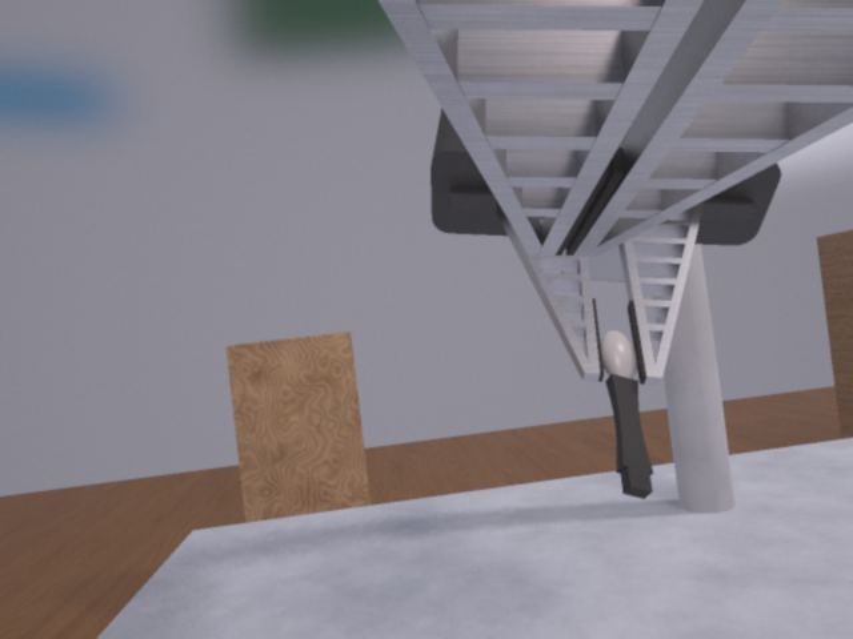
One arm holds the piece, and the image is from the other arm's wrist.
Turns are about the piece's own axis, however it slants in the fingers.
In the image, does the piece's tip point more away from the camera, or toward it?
toward
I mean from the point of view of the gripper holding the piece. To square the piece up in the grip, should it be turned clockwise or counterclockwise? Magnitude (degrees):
clockwise, 17.1 degrees
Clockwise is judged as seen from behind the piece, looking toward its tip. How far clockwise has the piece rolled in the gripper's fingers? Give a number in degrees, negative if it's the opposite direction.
-17.1
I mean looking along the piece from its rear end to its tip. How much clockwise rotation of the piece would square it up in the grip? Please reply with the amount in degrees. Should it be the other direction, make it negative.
17.1
